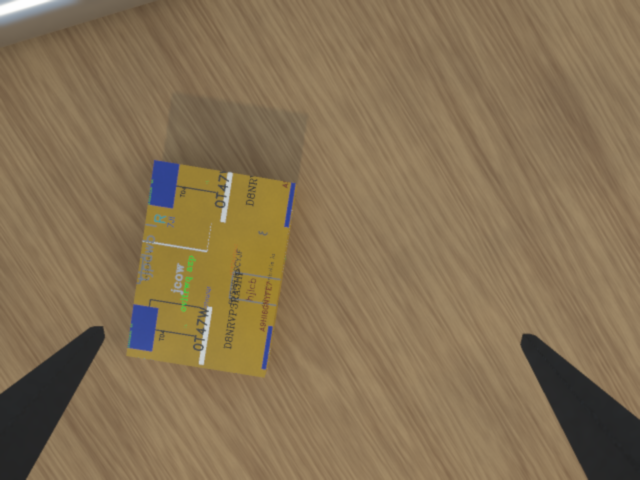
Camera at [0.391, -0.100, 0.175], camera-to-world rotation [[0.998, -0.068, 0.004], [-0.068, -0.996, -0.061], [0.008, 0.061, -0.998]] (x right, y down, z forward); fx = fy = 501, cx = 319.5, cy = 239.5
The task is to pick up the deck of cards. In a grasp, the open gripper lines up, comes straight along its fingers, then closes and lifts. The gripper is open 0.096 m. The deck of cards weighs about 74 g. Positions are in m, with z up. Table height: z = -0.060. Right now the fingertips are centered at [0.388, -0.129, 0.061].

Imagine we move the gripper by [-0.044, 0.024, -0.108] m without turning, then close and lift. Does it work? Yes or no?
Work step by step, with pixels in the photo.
Open fingertips: [102, 225] and [319, 229]
Their height above the table: 0.012 m
Way in: clear.
The fingers overlap it by 0.006 m from their tips.
Width at the pads: 0.062 m
Once gripped, the pads press on it about 5° from head-on.
Weight: about 74 g
Center of mass: [214, 268]
The pads can hold that.
Answer: Yes
